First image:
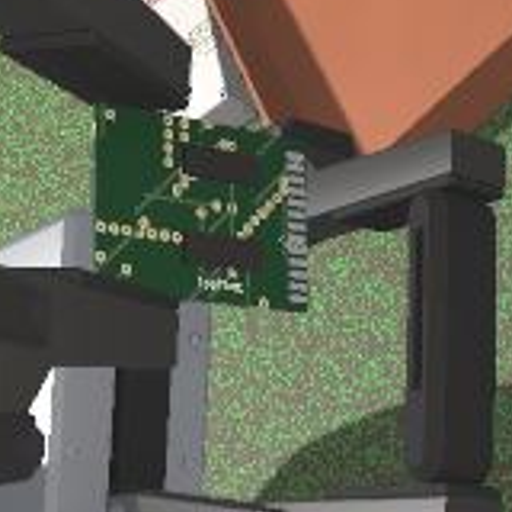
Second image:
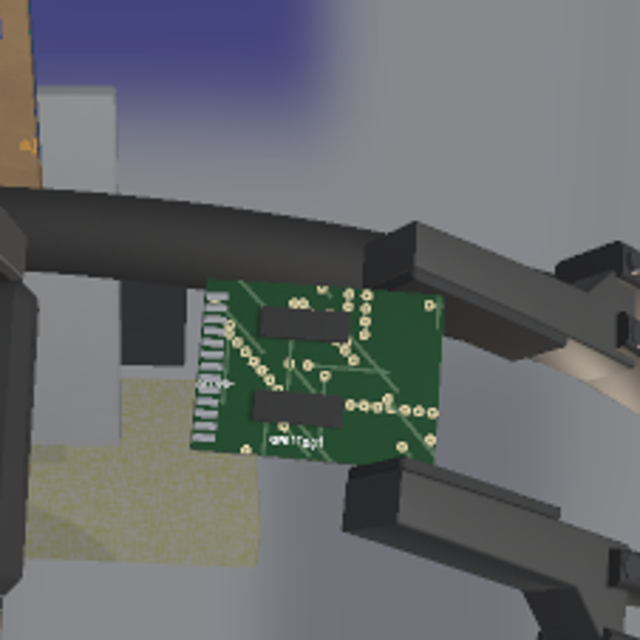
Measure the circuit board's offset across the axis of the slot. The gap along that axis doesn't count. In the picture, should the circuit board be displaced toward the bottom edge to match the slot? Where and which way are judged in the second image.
Yes
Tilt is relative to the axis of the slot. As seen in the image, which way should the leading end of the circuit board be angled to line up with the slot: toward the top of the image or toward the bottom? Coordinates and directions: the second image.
bottom
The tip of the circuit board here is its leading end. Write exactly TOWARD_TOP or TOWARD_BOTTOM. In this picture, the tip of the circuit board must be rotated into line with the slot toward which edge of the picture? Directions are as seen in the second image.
TOWARD_BOTTOM
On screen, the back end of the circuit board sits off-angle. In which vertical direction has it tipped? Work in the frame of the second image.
Down
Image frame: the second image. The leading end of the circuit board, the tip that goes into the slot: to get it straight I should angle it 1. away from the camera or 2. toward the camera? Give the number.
2
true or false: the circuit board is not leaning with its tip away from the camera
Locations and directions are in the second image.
false
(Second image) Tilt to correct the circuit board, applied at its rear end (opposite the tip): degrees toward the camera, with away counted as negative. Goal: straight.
-4°
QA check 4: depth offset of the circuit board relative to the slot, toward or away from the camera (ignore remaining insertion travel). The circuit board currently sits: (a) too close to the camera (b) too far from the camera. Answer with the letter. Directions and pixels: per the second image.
b
